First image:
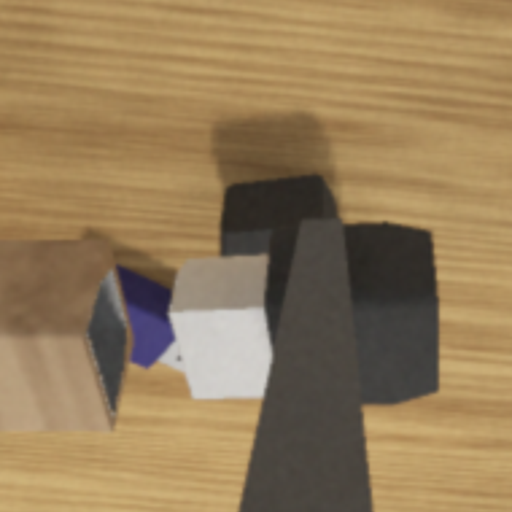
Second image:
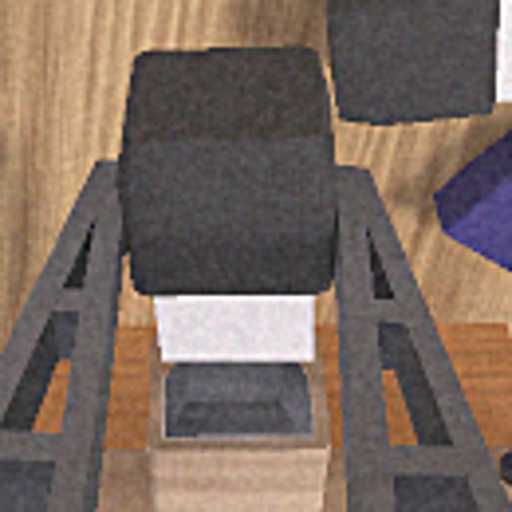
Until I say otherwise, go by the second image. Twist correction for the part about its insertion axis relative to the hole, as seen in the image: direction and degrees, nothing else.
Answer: counterclockwise 2.9°
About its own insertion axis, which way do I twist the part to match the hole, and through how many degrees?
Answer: Counterclockwise, through 2.9 degrees.
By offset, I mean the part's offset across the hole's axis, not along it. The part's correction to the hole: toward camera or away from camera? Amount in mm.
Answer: Toward camera, 2.6 mm.
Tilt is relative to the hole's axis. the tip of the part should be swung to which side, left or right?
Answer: left
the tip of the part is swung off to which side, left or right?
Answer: right
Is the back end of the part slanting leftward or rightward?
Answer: It slants leftward.
